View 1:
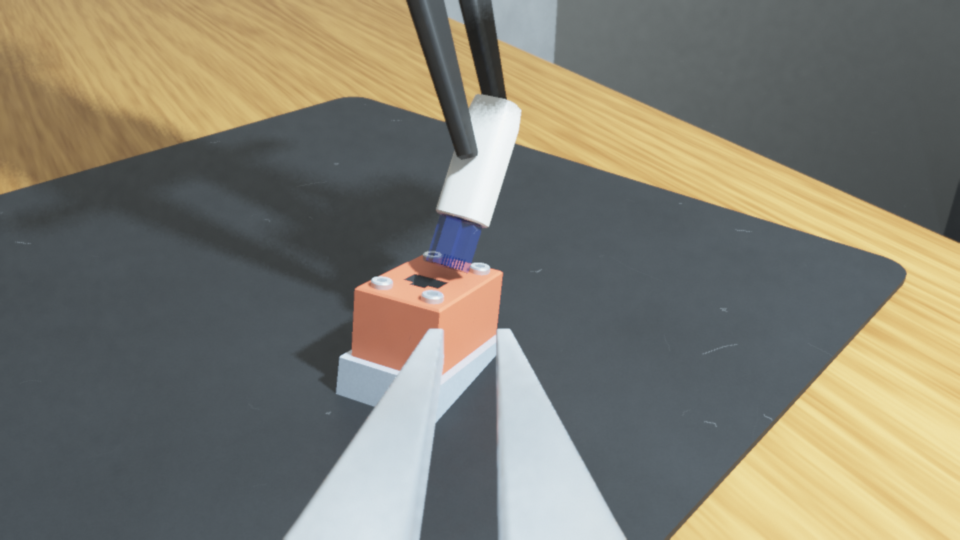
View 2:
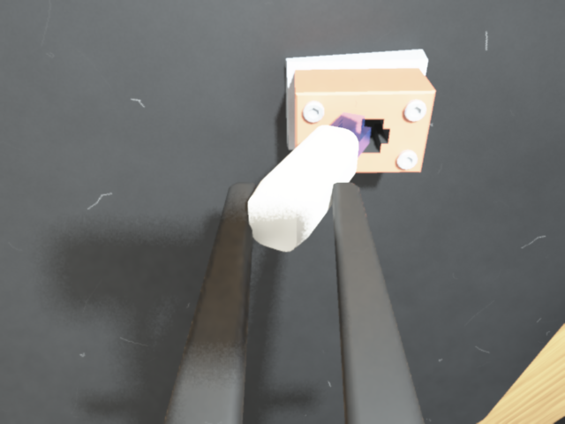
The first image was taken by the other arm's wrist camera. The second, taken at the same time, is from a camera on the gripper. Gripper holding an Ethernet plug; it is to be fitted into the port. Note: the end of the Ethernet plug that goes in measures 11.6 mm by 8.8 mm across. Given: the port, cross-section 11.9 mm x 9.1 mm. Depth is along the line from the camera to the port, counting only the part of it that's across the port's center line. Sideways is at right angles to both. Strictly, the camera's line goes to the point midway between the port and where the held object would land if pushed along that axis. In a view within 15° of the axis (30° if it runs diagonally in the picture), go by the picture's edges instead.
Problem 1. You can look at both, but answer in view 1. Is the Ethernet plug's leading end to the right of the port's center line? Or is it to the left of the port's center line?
right
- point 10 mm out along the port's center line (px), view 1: (428, 249)
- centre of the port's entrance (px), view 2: (371, 136)

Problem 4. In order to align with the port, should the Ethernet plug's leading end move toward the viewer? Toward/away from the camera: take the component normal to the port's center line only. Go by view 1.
yes
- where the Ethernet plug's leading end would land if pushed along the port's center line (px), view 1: (445, 277)
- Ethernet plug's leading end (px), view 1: (446, 267)

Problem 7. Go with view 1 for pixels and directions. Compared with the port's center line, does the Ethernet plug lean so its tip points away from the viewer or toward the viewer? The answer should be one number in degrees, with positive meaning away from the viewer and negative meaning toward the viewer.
-22.3

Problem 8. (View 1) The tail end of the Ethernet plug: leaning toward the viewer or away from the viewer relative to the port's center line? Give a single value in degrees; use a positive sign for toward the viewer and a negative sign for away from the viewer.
-22.3
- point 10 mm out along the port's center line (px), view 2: (376, 151)

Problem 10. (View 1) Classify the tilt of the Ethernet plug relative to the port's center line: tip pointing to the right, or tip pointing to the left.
left
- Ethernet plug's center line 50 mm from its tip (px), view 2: (277, 218)
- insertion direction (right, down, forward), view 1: [-0.10, 0.94, 0.34]
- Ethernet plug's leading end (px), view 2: (352, 131)
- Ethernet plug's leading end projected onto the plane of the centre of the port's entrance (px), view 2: (351, 127)
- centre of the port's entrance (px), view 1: (426, 281)
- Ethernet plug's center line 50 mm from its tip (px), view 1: (495, 110)
